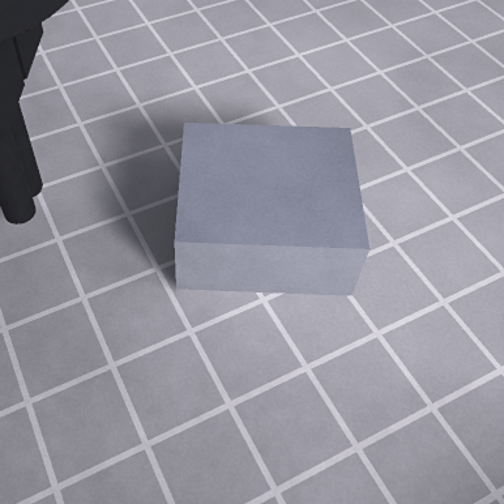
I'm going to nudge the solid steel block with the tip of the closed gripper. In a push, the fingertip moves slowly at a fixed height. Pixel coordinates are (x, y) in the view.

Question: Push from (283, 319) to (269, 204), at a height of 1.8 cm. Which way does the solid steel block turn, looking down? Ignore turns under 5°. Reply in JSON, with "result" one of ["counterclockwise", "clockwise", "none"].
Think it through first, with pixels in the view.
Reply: In the view, it goes mostly up.
The center of mass is at (265, 206). Projected to the push's height, it's at (267, 194).
The push's line passes through the center of mass.
Pushing up, through the center of mass, slides it with almost no turn.
Answer: {"result": "none"}
